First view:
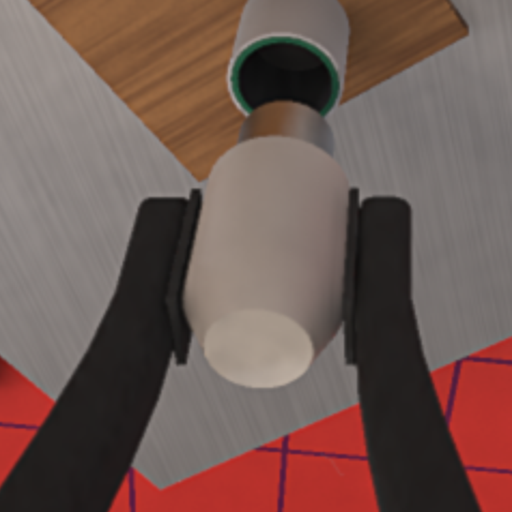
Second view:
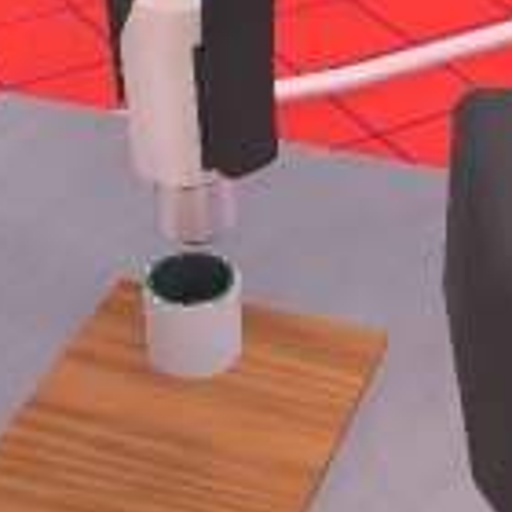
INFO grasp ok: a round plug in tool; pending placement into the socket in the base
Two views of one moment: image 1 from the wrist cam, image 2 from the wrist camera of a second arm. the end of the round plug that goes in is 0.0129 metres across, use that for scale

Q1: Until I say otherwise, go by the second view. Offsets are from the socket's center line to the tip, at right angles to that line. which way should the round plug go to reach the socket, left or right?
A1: left
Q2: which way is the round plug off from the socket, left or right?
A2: right
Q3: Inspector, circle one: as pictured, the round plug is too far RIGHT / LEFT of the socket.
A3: Right
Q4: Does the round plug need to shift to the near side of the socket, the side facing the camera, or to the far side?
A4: near
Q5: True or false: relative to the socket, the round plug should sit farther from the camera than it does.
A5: False
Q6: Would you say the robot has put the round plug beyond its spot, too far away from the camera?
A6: Yes
